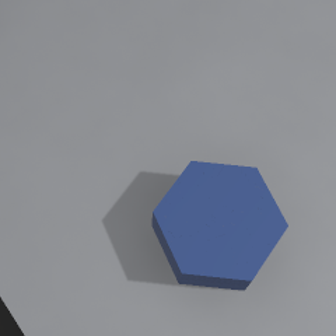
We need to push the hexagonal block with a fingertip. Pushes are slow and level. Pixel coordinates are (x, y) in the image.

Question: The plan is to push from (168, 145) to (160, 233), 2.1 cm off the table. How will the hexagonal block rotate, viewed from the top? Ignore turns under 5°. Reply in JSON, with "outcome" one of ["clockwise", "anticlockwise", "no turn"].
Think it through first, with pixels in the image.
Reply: In the image, it goes mostly down.
The center of mass is at (217, 225).
The push's line passes left of the center of mass.
Pushing down, left of the center of mass, turns it counterclockwise.
Answer: {"outcome": "anticlockwise"}
